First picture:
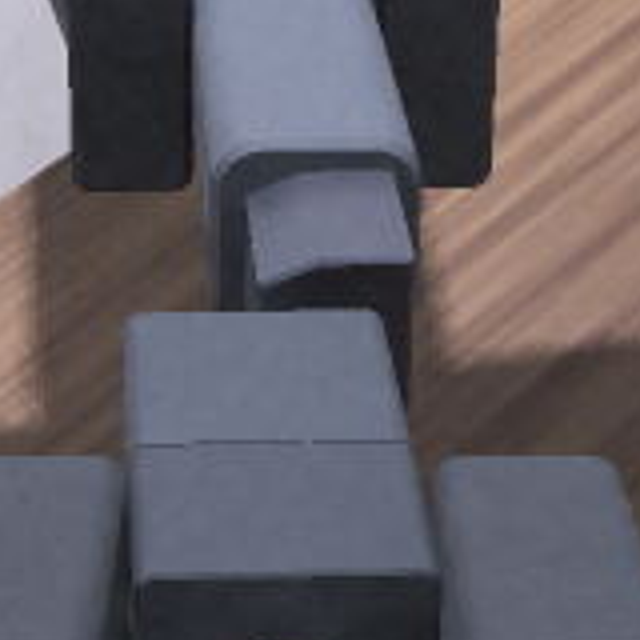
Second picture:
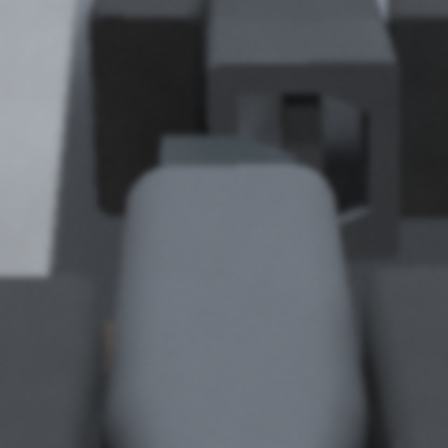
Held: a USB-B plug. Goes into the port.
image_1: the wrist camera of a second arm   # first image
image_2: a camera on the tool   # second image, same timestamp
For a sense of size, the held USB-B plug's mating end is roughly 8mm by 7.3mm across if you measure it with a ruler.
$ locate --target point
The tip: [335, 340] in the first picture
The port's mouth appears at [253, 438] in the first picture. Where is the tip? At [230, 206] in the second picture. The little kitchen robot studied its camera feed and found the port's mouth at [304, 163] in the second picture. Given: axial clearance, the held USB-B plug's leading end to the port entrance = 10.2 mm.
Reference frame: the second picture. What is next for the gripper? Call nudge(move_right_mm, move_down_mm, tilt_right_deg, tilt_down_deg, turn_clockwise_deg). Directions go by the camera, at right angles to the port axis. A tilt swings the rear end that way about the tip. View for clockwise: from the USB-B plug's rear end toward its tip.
nudge(4.4, 0.1, 0, 0, 0)
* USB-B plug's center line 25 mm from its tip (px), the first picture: [299, 155]
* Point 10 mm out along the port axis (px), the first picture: [241, 346]
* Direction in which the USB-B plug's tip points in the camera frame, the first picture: [0.06, 0.51, -0.86]
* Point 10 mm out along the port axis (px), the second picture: [310, 206]
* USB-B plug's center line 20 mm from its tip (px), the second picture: [233, 310]
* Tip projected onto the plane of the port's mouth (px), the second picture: [229, 162]
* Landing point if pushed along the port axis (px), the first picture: [353, 432]
